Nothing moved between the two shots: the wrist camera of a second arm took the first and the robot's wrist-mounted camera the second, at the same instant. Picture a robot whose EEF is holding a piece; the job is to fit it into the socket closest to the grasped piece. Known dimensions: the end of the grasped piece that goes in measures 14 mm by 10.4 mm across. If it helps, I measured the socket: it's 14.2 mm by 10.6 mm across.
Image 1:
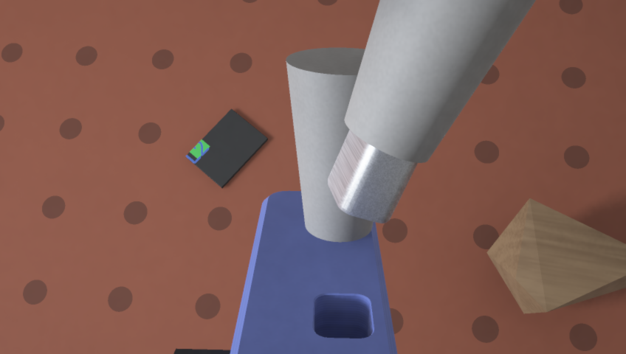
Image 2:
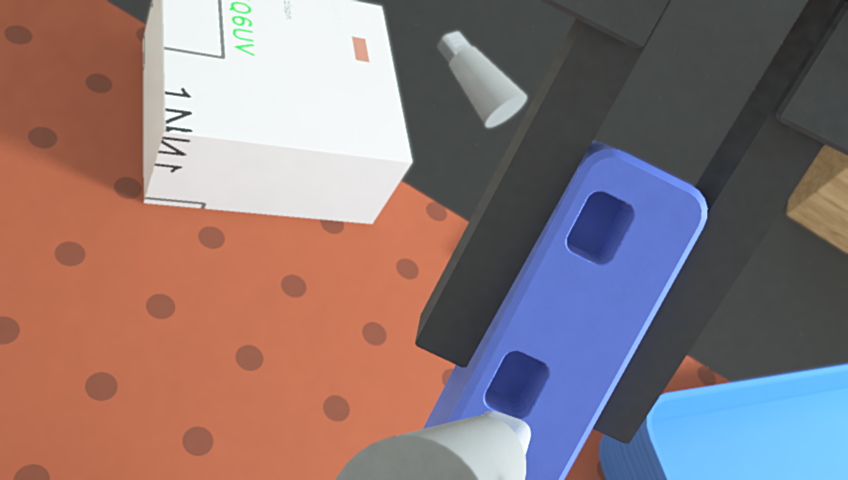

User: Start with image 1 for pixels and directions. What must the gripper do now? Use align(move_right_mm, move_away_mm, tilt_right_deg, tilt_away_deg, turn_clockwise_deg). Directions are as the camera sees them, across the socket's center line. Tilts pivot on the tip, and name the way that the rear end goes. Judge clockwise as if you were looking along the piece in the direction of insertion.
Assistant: align(-1.6, -7.4, -21, -1, 13)
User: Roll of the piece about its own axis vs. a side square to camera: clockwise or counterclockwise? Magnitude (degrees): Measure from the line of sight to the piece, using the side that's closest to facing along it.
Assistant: counterclockwise, 25 degrees
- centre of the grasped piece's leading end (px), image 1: [356, 201]
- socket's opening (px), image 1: [342, 314]
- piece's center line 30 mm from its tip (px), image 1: [426, 52]
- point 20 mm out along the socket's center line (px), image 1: [346, 217]
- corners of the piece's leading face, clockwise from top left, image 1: [325, 178], [370, 191], [390, 226], [340, 212]
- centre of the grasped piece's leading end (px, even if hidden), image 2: [499, 448]
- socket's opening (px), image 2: [516, 385]
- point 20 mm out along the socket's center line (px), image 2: [526, 421]
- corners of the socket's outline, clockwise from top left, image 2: [509, 346], [553, 367], [523, 424], [479, 403]
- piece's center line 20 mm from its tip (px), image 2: [471, 475]
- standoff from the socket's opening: 19.9 mm
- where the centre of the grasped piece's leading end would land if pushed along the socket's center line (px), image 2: [492, 410]
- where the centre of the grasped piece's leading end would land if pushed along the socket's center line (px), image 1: [352, 293]
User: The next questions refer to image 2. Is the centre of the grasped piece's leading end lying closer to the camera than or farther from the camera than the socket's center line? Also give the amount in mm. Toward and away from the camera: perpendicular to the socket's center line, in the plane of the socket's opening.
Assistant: farther, 4.4 mm
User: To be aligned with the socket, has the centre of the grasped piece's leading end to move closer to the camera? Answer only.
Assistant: yes
